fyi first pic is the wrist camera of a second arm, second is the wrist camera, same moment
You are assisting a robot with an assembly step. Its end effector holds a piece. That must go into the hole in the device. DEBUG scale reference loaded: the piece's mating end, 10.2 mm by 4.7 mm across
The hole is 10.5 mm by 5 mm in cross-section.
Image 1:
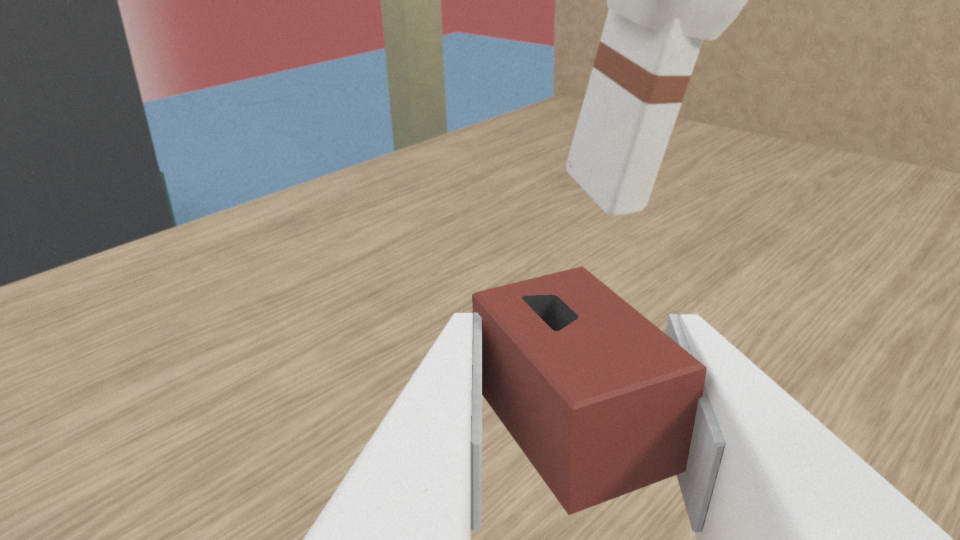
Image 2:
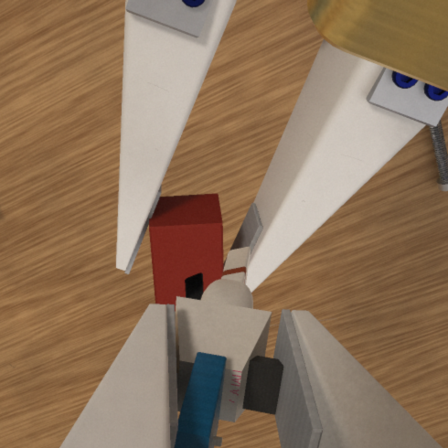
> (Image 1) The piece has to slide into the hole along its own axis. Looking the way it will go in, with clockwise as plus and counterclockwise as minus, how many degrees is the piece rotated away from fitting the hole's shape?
+7°
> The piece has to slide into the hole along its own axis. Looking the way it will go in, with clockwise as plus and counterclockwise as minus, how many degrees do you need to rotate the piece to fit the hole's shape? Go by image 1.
-7°
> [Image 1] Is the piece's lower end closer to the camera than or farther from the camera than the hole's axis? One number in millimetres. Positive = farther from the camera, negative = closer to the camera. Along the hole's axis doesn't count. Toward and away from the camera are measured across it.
-27.1
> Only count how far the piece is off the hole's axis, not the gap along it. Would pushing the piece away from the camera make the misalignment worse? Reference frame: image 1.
No
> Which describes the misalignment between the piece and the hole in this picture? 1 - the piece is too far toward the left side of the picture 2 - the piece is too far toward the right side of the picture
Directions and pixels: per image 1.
2
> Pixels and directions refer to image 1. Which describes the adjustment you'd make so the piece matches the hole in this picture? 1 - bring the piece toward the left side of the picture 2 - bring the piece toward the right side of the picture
1
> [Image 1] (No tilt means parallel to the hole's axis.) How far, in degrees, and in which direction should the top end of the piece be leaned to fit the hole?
13° to the left
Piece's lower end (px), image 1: (607, 192)
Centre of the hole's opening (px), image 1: (552, 309)
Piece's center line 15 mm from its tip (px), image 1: (659, 24)
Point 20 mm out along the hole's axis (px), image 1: (555, 178)
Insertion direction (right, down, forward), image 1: [0.03, 0.88, 0.47]
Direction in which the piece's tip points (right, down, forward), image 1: [-0.20, 0.86, 0.48]
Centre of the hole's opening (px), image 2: (194, 288)
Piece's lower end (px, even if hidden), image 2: (237, 265)
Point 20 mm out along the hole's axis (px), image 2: (197, 334)
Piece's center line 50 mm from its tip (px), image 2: (202, 413)
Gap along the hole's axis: 29.2 mm
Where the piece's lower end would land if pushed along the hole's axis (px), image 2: (226, 203)
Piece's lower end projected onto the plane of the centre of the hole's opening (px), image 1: (592, 440)
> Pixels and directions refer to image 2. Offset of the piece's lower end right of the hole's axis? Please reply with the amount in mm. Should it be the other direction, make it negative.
11.1
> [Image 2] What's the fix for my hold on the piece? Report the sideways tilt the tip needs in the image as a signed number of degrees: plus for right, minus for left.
-11°
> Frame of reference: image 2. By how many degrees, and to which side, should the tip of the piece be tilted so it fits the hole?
11° to the left
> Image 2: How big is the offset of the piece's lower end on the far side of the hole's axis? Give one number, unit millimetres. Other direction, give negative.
-25.4
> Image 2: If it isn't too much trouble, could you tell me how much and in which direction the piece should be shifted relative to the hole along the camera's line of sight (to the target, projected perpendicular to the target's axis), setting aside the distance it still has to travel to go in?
25.4 mm away from the camera
